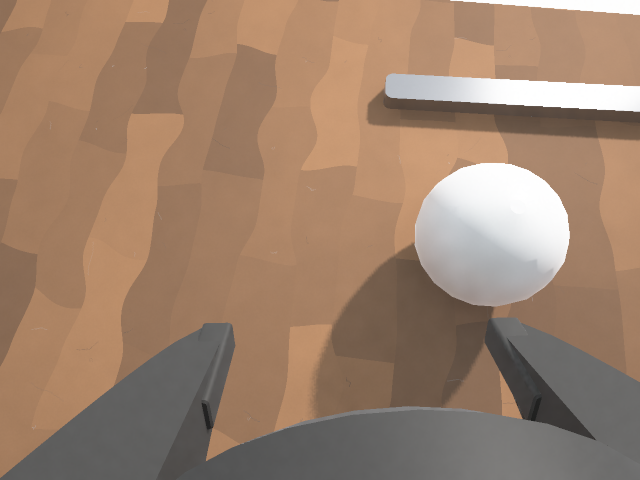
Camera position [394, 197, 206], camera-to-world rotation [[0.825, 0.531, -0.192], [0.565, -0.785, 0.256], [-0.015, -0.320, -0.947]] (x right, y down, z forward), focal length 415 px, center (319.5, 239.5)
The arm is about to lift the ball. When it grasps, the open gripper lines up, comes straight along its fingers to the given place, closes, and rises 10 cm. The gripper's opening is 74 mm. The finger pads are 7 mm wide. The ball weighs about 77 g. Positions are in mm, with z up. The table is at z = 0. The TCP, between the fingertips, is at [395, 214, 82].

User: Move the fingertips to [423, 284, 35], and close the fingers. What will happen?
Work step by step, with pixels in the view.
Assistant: Open fingertips: [407, 246] and [579, 242]
Their height above the table: 35 mm
Way in: clear.
The fingers overlap it by 25 mm from their tips.
Width at the pads: 60 mm
Once gripped, the pads press on it about 15° from head-on.
Weight: about 77 g
Center of mass: [487, 234]
The pads can hold that.
Answer: It's held firmly, and lifts cleanly.

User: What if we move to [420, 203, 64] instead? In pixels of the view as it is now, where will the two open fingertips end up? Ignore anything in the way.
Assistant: [287, 414] and [521, 410]

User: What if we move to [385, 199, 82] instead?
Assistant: [178, 357] and [433, 353]

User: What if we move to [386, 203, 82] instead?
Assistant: [186, 348] and [439, 343]

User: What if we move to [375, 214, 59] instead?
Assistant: [203, 309] and [411, 305]

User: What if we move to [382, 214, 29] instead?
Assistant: [237, 330] and [413, 327]

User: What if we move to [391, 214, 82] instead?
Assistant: [224, 327] and [474, 323]

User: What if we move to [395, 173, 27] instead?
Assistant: [201, 434] and [388, 431]

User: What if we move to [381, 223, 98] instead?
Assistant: [202, 268] and [477, 263]
